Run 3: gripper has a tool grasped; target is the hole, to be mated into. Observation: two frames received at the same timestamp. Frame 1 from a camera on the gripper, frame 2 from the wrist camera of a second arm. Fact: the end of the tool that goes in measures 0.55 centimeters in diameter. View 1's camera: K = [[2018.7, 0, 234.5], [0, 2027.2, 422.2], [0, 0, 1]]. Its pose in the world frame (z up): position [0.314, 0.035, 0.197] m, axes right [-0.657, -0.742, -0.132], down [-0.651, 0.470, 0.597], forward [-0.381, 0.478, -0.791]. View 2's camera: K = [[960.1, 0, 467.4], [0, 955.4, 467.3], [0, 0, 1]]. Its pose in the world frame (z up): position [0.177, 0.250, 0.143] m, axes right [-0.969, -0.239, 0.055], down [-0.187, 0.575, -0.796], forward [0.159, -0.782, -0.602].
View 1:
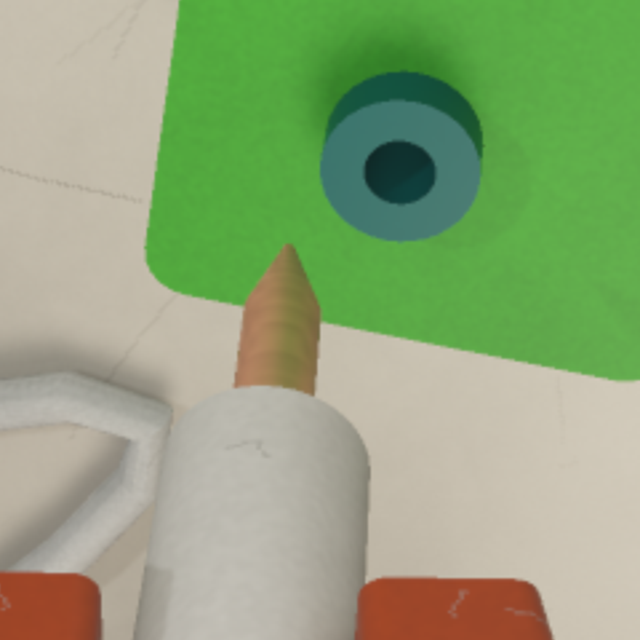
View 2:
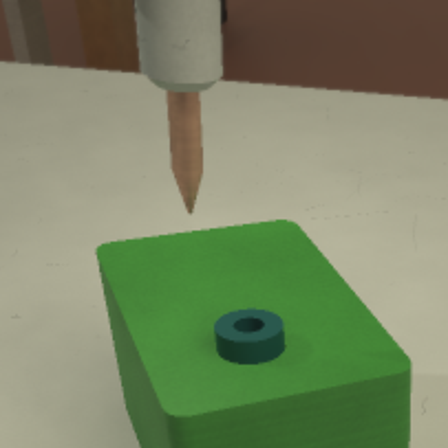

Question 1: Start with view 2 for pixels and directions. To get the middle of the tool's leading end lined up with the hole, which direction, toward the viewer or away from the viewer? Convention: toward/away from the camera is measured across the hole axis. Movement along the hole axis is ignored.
toward
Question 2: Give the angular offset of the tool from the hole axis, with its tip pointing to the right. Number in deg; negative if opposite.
-4
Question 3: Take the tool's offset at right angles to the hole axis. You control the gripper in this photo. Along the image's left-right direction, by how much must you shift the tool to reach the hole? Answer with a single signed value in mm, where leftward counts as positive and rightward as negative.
-8.5 mm
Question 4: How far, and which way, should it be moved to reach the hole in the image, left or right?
8.5 mm right
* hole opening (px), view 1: (399, 172)
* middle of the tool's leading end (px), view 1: (289, 247)
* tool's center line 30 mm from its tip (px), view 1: (260, 520)
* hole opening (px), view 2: (248, 325)
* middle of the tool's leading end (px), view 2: (190, 213)
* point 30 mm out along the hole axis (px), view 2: (235, 176)
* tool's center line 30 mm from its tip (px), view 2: (180, 40)
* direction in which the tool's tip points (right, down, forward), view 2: [-0.12, 0.79, 0.60]
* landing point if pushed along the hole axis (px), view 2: (203, 320)
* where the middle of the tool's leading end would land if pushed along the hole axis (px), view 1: (319, 104)
